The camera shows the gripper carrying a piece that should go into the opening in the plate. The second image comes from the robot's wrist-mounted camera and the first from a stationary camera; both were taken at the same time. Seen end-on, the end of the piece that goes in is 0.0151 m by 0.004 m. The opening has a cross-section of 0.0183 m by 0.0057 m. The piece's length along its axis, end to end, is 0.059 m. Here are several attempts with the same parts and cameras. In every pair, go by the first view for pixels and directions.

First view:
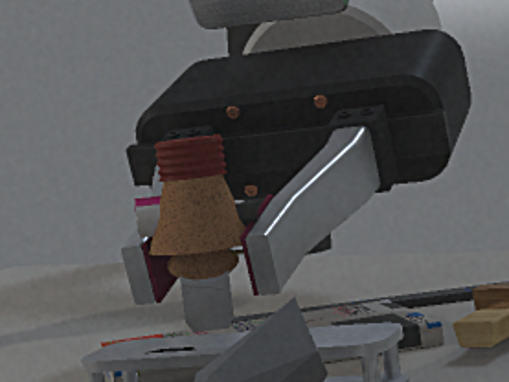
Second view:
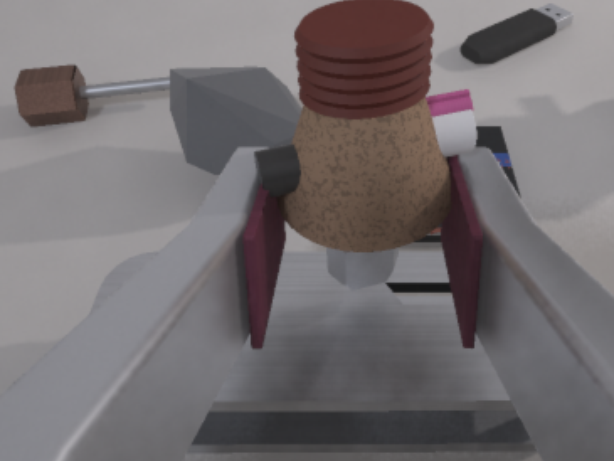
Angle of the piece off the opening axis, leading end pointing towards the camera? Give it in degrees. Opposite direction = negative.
-1
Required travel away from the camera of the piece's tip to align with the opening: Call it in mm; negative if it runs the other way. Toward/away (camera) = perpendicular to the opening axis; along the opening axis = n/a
3.9

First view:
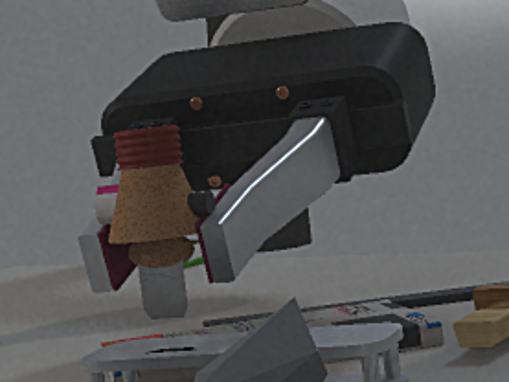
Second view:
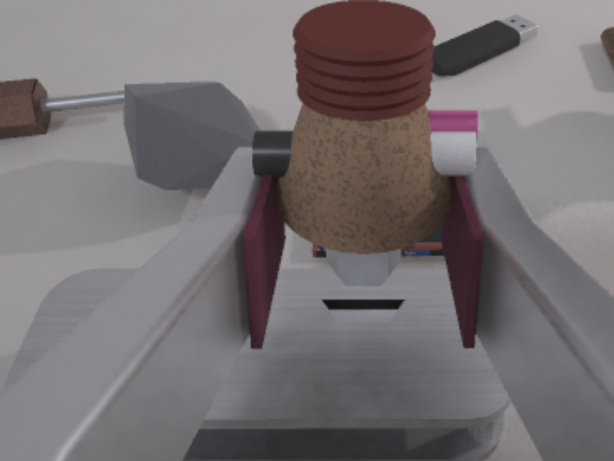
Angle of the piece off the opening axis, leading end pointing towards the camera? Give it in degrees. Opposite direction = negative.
0
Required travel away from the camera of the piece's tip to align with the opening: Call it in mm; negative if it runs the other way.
0.0

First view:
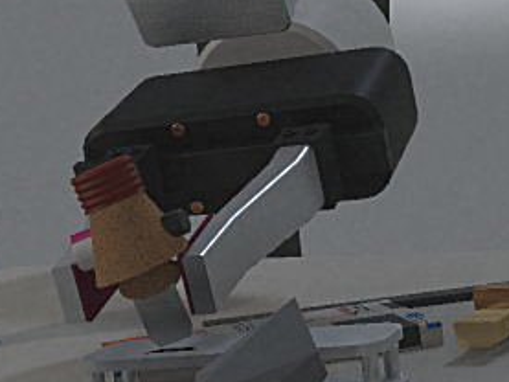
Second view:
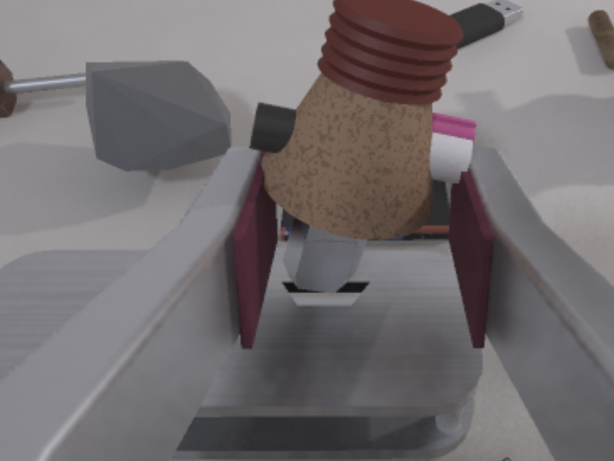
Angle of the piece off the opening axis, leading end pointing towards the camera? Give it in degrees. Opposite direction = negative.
-2
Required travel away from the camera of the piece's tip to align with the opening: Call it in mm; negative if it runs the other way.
0.4

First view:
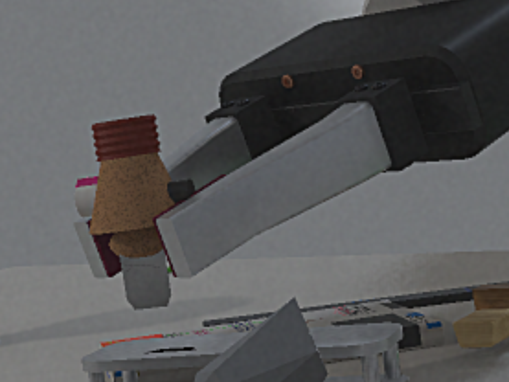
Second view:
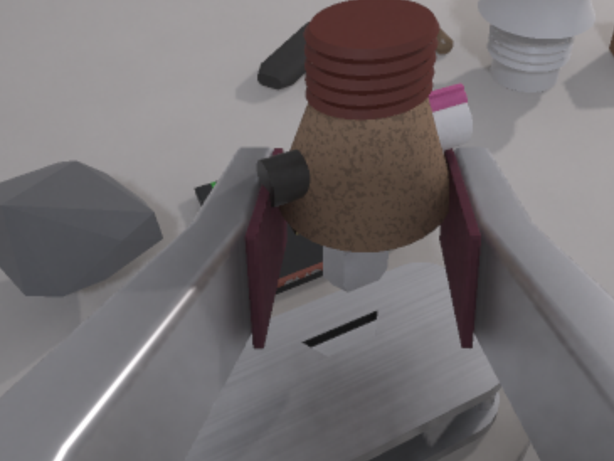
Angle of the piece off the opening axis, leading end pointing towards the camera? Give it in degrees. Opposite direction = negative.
1

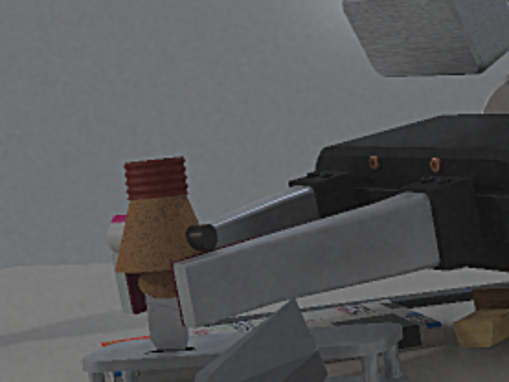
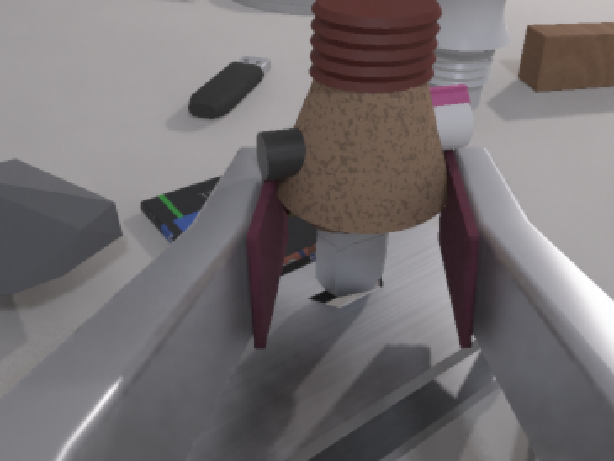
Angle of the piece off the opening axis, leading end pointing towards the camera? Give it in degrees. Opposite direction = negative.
2
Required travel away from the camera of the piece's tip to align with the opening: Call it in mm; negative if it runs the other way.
-0.1
